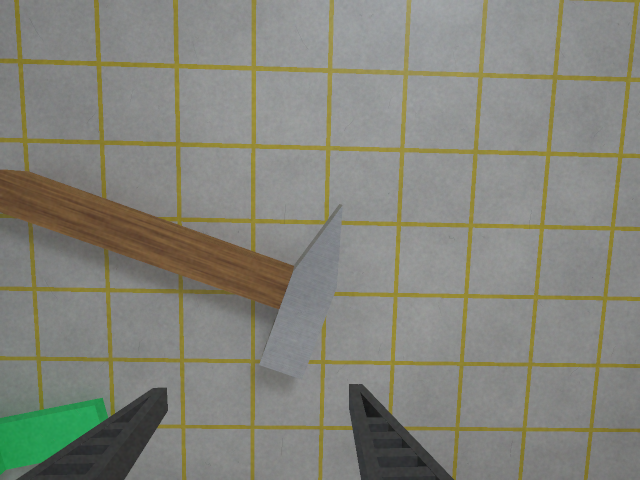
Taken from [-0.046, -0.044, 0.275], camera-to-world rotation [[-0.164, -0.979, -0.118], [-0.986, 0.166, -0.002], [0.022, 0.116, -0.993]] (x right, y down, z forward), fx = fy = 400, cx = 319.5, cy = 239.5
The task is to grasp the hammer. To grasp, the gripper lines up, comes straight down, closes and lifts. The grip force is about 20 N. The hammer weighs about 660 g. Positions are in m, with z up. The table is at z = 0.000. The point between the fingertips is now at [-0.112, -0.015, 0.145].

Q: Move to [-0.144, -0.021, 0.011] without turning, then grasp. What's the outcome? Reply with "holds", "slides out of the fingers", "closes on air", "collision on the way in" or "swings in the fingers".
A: swings in the fingers

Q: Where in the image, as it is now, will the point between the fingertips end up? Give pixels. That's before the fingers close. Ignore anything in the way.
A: [302, 340]
